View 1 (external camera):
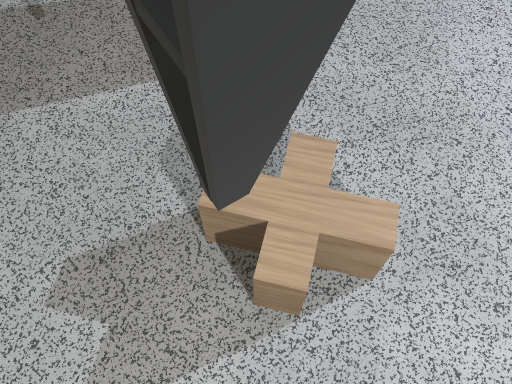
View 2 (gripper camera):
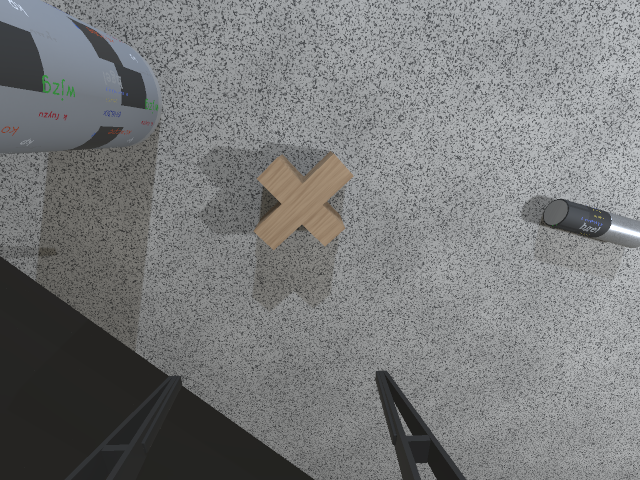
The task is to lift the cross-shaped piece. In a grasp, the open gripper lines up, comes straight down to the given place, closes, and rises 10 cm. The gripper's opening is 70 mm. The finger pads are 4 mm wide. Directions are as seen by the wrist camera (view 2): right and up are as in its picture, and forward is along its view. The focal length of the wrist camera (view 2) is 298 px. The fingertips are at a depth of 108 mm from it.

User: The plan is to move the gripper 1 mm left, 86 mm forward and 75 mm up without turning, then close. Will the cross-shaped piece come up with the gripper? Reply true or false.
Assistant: true

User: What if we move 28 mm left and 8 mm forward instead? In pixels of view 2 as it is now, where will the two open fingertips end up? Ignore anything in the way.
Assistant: [119, 370] and [300, 365]

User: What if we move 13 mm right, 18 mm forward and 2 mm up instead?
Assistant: [231, 354] and [397, 350]

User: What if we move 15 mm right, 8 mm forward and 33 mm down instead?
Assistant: [231, 453] and [409, 447]

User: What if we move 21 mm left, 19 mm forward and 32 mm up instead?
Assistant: [154, 283] and [319, 280]

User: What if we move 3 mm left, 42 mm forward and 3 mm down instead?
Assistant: [214, 347] and [354, 344]

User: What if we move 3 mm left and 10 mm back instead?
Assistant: [158, 394] and [372, 389]
